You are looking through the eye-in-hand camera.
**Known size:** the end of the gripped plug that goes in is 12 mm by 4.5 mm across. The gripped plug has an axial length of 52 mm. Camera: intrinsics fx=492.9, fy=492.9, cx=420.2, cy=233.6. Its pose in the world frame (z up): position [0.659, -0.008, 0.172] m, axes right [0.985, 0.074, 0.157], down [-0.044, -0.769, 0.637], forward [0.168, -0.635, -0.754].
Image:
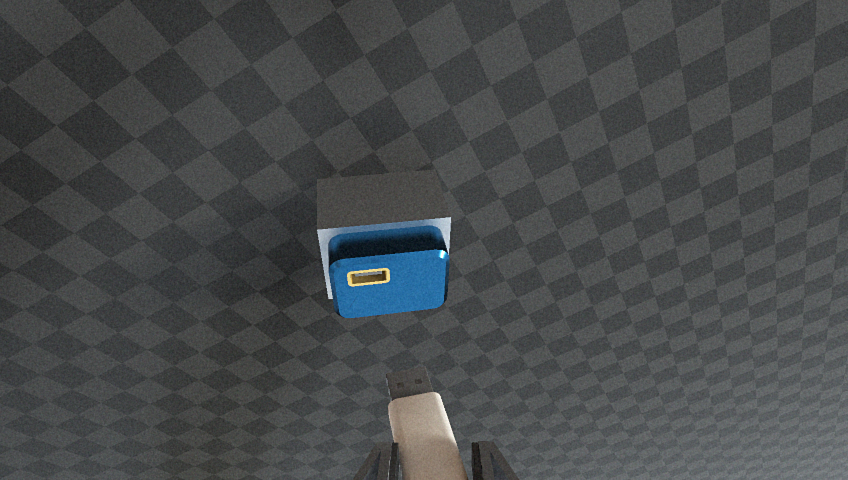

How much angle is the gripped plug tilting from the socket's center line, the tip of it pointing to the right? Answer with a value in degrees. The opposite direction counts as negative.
-4

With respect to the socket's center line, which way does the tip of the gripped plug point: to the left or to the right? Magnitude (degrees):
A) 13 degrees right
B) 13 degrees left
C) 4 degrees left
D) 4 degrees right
C

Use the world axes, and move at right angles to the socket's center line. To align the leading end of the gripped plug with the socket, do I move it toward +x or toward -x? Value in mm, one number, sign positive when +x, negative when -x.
-8.1

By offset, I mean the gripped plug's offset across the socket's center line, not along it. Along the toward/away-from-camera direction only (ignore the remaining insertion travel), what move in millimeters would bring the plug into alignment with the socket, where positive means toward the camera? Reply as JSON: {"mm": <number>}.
{"mm": 4.2}

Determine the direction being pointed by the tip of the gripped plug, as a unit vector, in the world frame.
[-0.05, -0.20, -0.98]

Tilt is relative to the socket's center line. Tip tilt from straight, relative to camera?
11° away from the camera.

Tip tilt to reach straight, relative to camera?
11° toward the camera.

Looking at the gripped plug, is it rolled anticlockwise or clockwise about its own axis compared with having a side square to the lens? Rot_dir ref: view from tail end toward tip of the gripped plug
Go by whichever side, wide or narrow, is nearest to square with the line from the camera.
Clockwise

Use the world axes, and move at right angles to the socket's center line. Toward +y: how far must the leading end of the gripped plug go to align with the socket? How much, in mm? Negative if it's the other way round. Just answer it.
3.3

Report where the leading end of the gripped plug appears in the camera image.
(405, 374)

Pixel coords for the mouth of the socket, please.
(368, 277)

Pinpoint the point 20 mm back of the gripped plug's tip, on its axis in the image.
(420, 428)

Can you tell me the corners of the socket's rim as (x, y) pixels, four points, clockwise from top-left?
(350, 273), (386, 270), (386, 280), (351, 284)

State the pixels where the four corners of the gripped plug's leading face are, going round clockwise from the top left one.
(385, 372), (425, 365), (425, 376), (386, 384)

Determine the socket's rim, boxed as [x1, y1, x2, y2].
[350, 270, 386, 284]

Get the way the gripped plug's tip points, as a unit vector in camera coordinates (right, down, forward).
[-0.22, -0.46, 0.86]

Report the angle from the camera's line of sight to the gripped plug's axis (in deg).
45 degrees

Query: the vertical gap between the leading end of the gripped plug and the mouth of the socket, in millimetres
39.0 mm

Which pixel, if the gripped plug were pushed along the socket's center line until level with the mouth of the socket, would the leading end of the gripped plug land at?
(391, 282)

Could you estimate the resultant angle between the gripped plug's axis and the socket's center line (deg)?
12 degrees
